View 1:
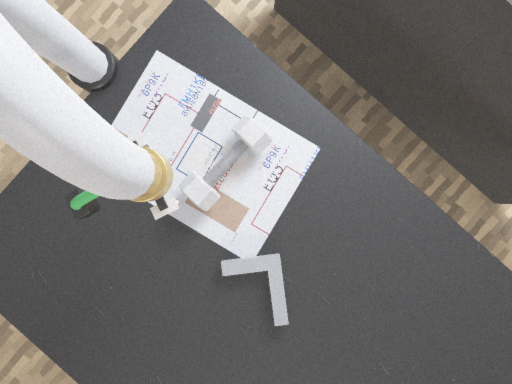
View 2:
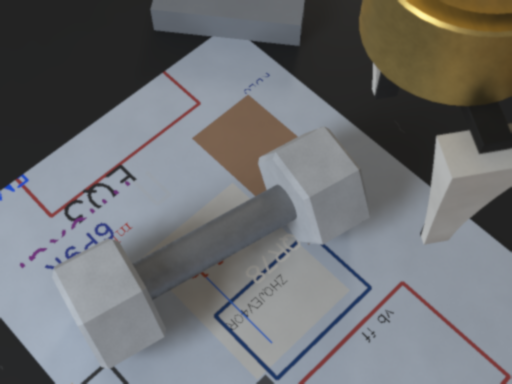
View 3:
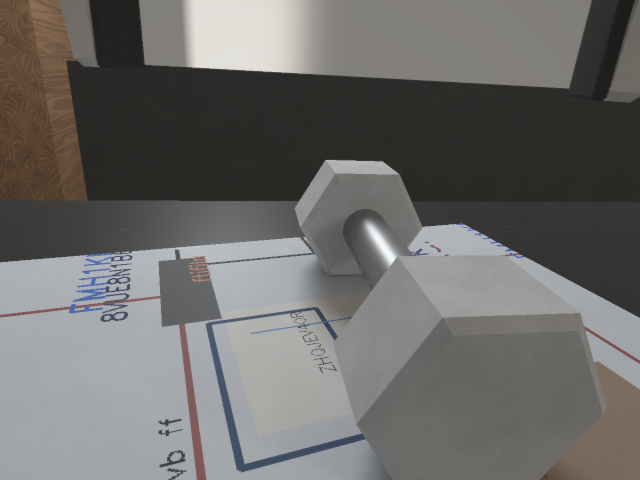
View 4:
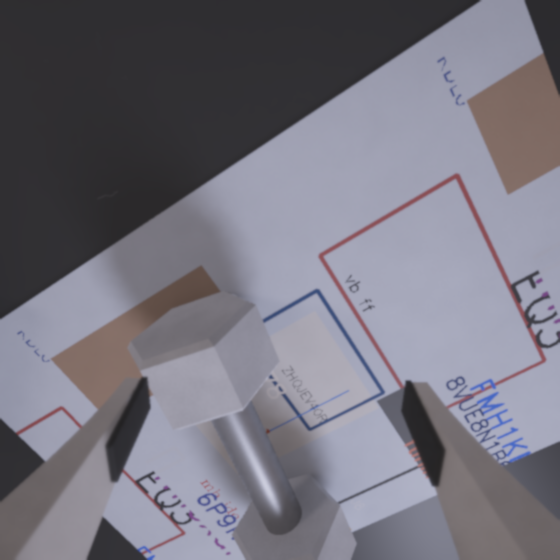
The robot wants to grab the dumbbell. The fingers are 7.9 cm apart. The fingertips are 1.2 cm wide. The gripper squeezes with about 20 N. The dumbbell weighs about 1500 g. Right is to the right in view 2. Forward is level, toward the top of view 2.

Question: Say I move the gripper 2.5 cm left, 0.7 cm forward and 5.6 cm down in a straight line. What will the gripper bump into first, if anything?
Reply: The dumbbell
